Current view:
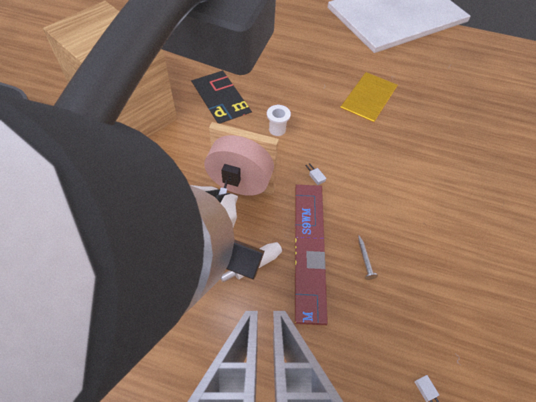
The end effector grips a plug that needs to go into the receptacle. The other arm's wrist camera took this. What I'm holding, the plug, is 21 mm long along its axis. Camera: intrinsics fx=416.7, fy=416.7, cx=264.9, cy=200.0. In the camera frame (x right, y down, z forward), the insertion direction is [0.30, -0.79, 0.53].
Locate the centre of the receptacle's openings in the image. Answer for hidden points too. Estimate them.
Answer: (229, 178)
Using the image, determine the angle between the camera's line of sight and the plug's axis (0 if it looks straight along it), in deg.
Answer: 54
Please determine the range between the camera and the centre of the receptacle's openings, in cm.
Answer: 30.2 cm
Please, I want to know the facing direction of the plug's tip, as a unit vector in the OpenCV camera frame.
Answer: [0.17, -0.80, 0.58]
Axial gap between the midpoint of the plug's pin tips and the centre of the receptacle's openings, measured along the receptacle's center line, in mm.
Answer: 4.7 mm
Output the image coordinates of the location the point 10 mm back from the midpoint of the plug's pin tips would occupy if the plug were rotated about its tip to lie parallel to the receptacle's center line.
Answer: (221, 192)
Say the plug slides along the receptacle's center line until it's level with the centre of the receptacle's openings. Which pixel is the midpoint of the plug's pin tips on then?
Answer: (228, 176)
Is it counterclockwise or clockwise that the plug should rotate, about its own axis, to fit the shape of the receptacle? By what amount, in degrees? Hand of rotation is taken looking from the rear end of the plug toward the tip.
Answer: Can't tell exactly from this view: somewhere between 28° clockwise and 34° counterclockwise. A closer look or another angle would help.
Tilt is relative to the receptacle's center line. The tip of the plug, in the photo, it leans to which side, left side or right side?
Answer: left
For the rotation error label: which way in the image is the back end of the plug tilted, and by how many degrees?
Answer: Right, 7°
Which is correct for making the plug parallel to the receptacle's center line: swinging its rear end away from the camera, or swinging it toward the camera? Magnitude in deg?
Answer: Hard to tell from this view: probably between 17° toward and 13° away. A closer look or another angle would help.
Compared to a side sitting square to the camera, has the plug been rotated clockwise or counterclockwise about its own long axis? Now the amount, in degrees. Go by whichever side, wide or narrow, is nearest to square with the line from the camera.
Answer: Unclear from this view: probably between 24° clockwise and 39° counterclockwise. A closer look or another angle would help.
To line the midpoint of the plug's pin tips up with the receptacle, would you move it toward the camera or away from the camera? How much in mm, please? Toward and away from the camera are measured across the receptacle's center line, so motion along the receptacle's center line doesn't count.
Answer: 1.3 mm away
